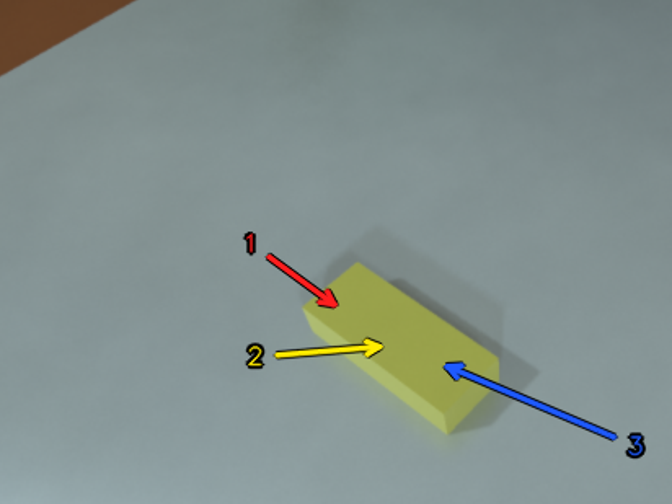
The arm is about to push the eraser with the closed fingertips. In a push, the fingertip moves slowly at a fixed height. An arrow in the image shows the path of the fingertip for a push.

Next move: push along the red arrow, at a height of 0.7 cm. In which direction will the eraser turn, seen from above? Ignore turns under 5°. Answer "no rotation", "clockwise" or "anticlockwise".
no rotation
